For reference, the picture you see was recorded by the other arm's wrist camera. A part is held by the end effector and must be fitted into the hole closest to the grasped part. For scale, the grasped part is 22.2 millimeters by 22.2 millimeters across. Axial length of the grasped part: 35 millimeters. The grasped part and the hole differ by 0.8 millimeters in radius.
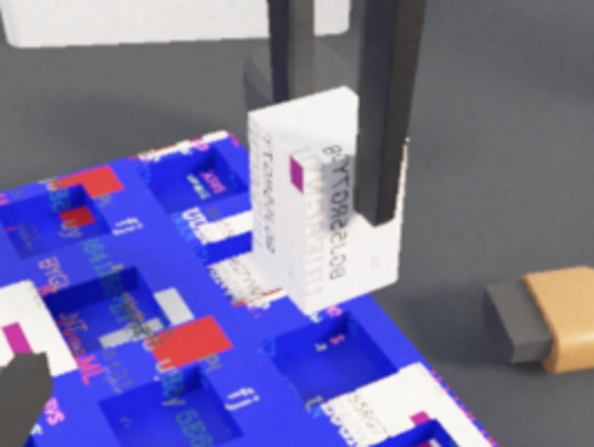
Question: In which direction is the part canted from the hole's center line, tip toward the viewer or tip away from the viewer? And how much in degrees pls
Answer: Toward, 2 deg

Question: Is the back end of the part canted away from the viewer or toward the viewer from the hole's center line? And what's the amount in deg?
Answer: Away, 2 deg

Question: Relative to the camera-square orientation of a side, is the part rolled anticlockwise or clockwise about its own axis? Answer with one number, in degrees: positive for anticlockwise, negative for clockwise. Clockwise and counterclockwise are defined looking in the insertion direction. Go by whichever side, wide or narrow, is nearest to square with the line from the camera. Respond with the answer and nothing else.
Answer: 32

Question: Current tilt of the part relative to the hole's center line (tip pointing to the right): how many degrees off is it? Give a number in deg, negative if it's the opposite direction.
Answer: -1

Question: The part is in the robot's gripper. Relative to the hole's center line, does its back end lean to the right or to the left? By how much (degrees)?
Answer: Right, 1 deg

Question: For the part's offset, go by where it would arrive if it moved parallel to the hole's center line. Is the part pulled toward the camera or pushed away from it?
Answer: pushed
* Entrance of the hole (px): (329, 357)
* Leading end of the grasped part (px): (324, 269)
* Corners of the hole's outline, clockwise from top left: (258, 342), (349, 309), (400, 373), (307, 410)
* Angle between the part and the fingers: 0 deg
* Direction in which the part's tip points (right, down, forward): [-0.05, 0.73, 0.68]
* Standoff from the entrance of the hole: 22.1 mm
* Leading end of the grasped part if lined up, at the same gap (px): (330, 284)
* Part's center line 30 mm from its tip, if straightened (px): (325, 151)
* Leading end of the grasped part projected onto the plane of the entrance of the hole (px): (323, 342)
